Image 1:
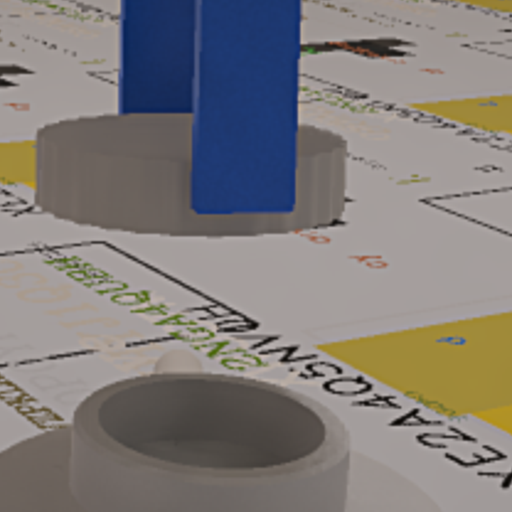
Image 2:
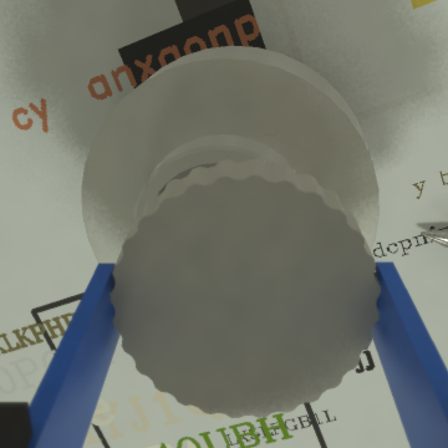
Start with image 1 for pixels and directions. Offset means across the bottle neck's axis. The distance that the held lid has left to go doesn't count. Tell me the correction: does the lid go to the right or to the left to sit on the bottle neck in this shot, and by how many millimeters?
To the right, 6.3 millimeters
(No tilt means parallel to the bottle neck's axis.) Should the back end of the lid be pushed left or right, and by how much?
Right, 2°
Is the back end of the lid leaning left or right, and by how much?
Left, 2°
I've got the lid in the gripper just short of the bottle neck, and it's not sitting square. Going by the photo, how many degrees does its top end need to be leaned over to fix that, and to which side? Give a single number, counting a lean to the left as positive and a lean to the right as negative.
-2°
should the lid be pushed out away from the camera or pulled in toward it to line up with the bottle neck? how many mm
pulled in toward the camera, 8.0 mm
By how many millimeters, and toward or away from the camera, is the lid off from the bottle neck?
8.0 mm away from the camera.
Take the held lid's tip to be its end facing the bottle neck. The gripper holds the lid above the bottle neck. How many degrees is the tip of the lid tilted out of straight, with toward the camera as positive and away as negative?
+4°
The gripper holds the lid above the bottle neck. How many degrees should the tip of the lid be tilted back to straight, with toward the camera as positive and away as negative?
-4°
